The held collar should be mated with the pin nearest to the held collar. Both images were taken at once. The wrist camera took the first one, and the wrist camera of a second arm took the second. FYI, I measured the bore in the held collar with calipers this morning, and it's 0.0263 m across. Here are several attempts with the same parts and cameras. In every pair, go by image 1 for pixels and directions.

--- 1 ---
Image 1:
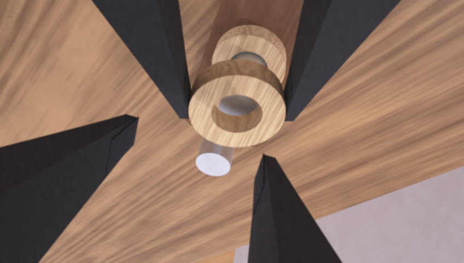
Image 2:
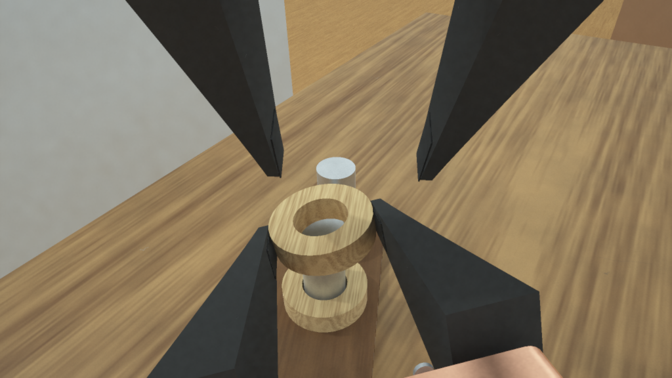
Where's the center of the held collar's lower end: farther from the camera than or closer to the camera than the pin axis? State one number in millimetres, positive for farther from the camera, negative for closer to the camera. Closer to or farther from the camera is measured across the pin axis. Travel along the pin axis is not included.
-14.9
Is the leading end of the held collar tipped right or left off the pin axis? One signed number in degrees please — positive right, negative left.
-8
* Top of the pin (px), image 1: (238, 111)

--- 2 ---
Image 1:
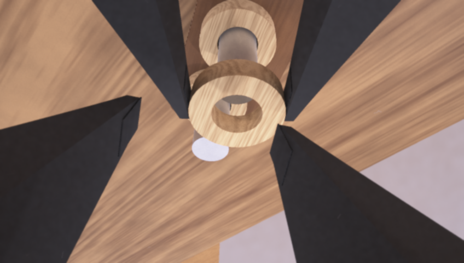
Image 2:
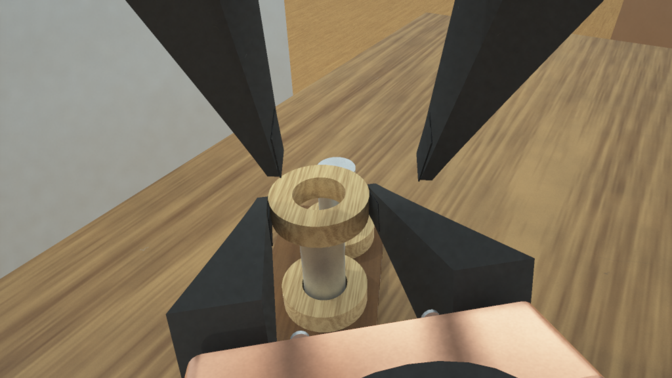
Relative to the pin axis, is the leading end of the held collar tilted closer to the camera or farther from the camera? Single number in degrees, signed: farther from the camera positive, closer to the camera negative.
0
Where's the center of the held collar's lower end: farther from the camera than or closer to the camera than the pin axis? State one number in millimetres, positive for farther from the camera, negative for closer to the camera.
0.0
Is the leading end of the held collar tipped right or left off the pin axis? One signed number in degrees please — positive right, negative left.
0
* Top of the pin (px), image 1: (237, 87)

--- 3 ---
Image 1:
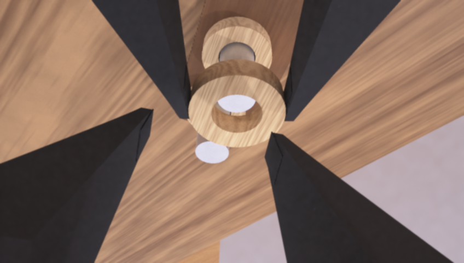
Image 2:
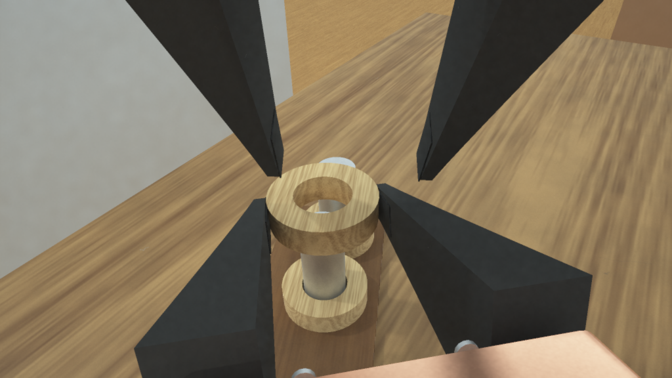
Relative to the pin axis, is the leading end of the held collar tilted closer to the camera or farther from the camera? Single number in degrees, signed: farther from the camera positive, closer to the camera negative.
0
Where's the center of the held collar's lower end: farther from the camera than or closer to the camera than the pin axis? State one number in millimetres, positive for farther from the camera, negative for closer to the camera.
-18.6
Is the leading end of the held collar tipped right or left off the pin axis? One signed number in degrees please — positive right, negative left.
0
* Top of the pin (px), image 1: (236, 98)
